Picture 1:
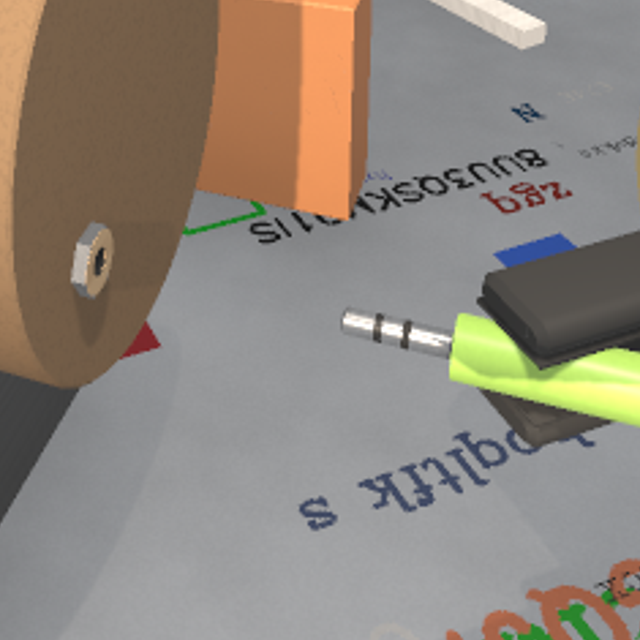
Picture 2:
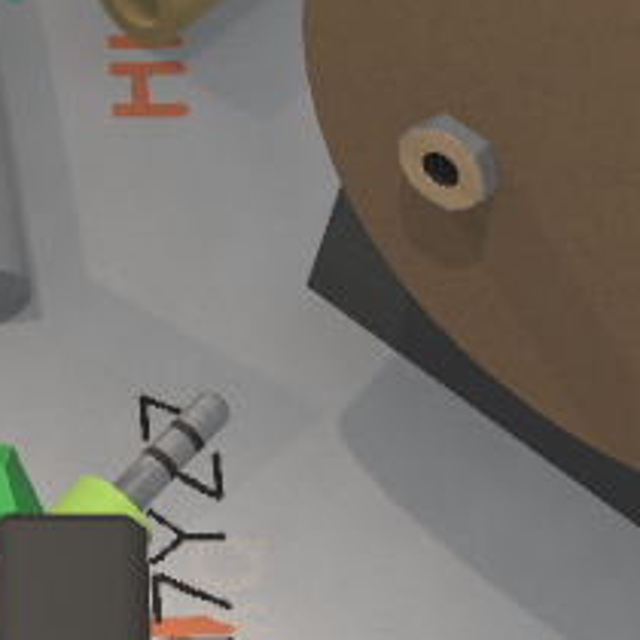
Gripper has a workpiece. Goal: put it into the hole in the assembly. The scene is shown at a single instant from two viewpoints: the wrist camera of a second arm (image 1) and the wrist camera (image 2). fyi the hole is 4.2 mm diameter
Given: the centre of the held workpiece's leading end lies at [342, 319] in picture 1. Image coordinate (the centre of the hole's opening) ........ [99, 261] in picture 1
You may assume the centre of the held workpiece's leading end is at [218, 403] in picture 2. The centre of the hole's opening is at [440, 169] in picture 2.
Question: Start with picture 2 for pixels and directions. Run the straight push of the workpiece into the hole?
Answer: Yes. It's lined up and straight, so push it straight in.
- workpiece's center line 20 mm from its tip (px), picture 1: [506, 358]
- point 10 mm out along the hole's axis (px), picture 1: [167, 277]
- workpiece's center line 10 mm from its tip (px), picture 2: [145, 478]
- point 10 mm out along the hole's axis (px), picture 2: [378, 234]
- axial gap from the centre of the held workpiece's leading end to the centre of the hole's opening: 33.9 mm
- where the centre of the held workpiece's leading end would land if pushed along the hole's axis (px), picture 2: [440, 169]
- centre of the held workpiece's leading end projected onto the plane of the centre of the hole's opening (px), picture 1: [99, 261]
